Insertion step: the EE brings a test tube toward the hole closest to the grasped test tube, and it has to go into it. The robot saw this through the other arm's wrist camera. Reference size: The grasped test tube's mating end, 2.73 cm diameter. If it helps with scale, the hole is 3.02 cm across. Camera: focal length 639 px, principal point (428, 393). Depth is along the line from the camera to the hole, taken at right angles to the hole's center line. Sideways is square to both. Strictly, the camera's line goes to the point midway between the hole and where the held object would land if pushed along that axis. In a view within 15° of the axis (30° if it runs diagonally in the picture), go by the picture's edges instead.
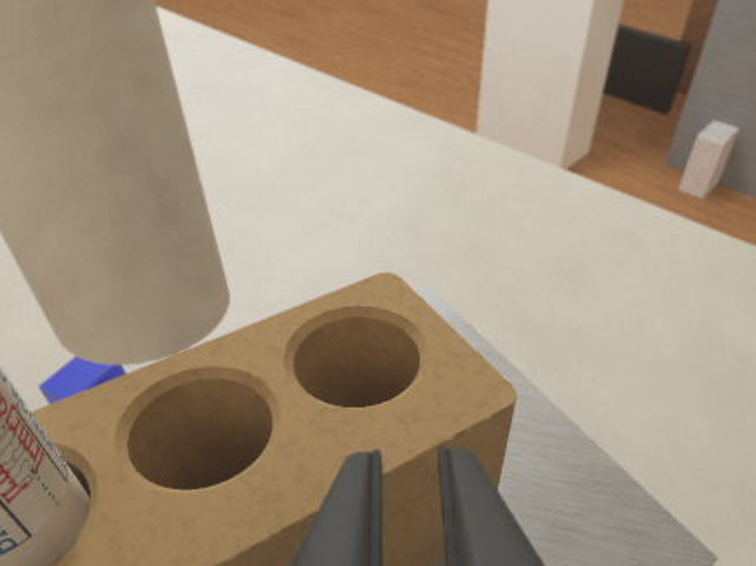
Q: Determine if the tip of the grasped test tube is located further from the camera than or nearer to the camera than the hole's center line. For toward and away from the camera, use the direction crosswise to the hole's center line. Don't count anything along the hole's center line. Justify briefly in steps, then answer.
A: Bottom at (146, 311), hole at (199, 424)
Gap along the axis ≈ 36.3 mm
Pushed straight in, it lands at (199, 443)
Its miss has a component of 18.2 px nearer to the camera
Scale that way ≈ 3.6 px/mm
Offset = 18.2 / 3.6 = 5.1 mm
So: nearer
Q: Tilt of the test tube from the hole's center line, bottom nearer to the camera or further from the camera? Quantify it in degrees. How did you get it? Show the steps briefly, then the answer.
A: If it were straight, the test tube would be seen about 52° from end-on
It's seen about 54° from end-on
Its top leans 54 - 52 = 2° further from the camera, so its bottom points nearer to the camera
So: nearer, 2 deg
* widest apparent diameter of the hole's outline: 150 px
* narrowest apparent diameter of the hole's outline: 106 px
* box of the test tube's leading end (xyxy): [66, 267, 222, 363]
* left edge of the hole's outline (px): (125, 451)
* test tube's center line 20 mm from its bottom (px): (104, 202)
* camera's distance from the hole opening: 14.5 cm
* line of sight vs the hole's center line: 42 deg
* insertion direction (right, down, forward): [-0.03, 0.66, 0.75]
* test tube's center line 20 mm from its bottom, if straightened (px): (103, 204)
